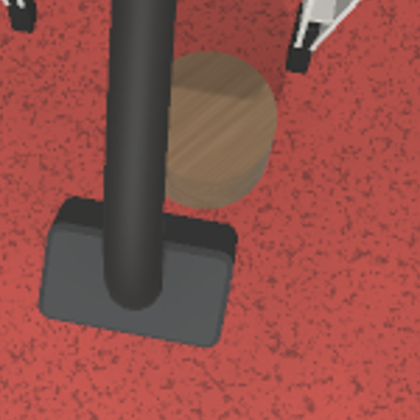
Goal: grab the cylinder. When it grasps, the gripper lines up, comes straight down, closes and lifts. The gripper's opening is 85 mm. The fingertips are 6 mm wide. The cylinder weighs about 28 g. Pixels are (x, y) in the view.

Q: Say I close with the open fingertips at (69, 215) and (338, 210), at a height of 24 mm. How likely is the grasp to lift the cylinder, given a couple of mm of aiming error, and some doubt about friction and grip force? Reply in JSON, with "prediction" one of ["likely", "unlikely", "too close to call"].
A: {"prediction": "unlikely"}
